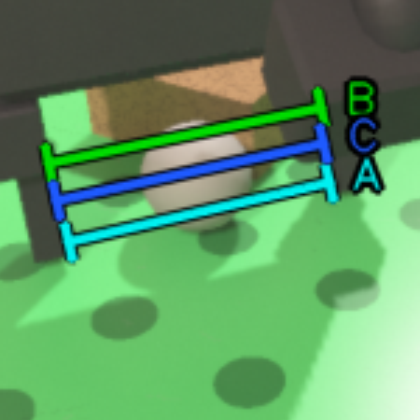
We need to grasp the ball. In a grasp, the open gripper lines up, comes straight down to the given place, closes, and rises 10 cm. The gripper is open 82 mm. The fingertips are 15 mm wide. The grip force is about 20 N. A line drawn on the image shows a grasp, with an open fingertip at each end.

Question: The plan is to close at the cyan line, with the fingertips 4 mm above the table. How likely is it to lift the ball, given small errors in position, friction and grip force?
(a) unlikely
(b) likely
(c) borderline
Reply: b
